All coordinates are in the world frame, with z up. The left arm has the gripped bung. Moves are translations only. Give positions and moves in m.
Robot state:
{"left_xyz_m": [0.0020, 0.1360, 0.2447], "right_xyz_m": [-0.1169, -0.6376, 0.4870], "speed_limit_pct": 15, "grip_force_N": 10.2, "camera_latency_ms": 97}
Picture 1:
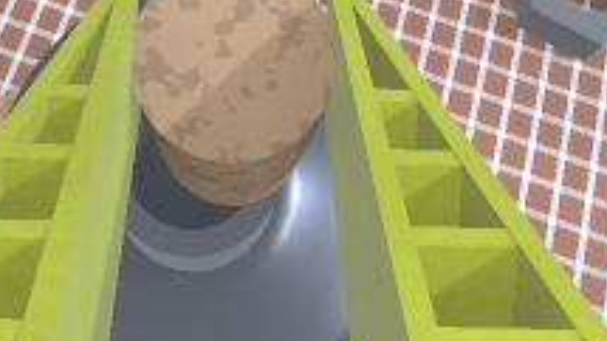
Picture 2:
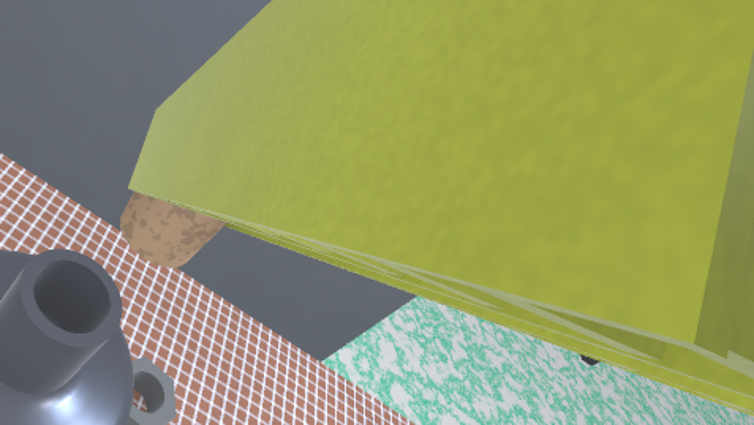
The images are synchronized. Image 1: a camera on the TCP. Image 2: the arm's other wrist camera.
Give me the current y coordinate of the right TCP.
-0.6376 m
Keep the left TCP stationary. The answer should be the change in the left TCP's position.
[0.0000, 0.0000, 0.0000]
